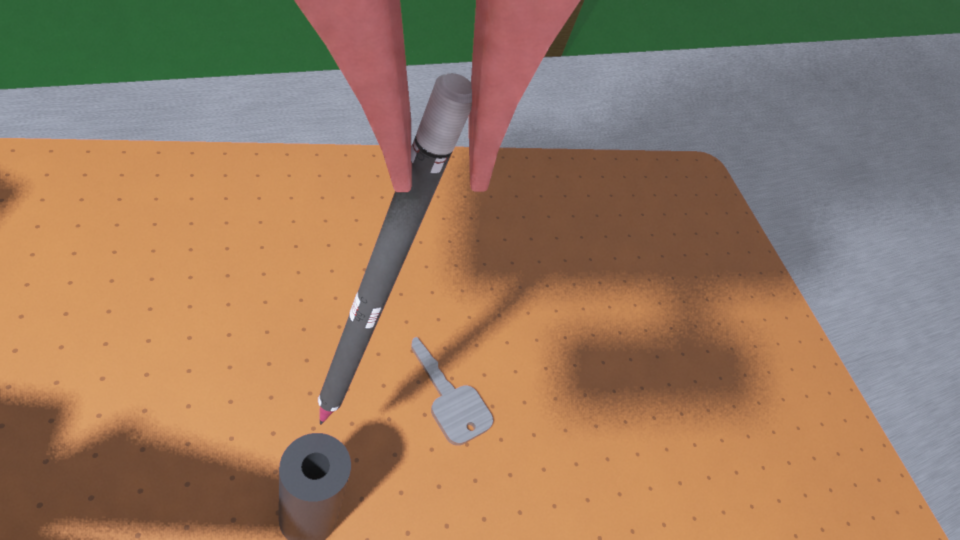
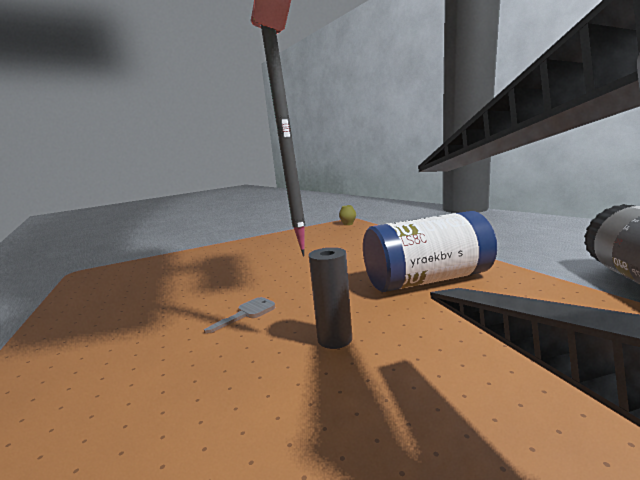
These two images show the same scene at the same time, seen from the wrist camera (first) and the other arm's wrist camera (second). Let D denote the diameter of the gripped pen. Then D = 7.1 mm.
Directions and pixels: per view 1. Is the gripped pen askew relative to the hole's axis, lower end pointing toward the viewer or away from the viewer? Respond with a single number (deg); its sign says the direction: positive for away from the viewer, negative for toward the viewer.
-1.7
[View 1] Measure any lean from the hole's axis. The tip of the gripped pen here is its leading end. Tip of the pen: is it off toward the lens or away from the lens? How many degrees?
Toward the lens, 1.7°
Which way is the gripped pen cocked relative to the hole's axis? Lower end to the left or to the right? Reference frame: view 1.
left
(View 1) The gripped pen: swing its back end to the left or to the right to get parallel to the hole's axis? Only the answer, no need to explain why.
left
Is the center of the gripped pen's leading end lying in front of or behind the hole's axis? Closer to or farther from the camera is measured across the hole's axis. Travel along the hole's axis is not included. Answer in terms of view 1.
behind
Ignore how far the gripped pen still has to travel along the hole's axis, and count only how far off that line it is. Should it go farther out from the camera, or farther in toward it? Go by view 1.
Farther in toward the camera, 13.5 mm.
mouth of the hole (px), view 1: (315, 466)
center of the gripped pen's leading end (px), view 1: (320, 423)
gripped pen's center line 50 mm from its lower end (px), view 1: (353, 344)
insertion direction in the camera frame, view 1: [-0.24, 0.58, 0.78]
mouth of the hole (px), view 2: (327, 253)
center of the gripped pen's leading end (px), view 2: (303, 256)
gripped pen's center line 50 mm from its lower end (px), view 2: (289, 164)
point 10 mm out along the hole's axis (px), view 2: (325, 235)
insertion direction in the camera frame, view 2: [0.09, 0.96, 0.26]
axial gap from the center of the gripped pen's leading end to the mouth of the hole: 0.2 mm
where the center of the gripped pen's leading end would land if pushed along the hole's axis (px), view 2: (303, 256)
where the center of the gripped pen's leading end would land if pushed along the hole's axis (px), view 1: (320, 424)
